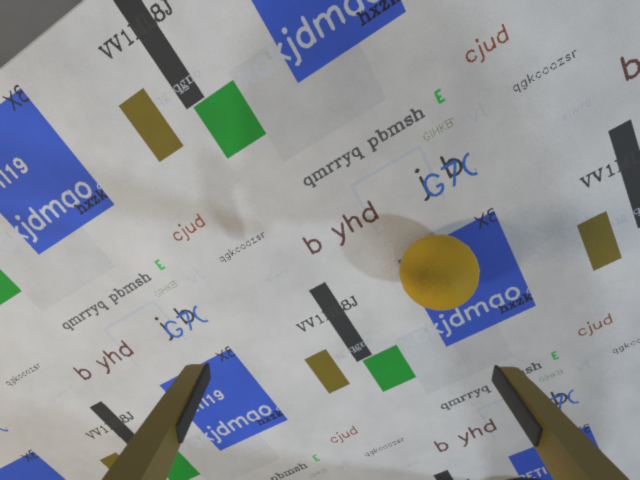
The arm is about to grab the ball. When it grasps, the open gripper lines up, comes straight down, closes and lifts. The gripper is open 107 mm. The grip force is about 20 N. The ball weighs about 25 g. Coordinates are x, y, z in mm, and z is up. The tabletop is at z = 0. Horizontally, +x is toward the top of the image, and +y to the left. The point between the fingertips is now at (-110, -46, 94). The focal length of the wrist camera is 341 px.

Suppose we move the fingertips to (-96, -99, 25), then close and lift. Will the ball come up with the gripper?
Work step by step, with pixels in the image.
Open fingertips: (341, 266) and (534, 267)
Their height above the table: 25 mm
Way in: clear.
The fingers overlap it by 18 mm from their tips.
Width at the pads: 41 mm
Once gripped, the pads press on it about 10° from head-on.
Weight: about 25 g
Center of mass: (437, 271), 5 mm horizontally from the middle of where it's gripped
The pads can hold that.
Answer: Yes.

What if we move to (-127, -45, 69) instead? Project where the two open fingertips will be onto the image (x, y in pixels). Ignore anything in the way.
(229, 364) and (459, 366)

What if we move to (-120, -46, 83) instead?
(220, 372) and (476, 374)

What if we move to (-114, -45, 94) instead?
(209, 379) and (488, 381)

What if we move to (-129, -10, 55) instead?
(167, 348) and (378, 349)
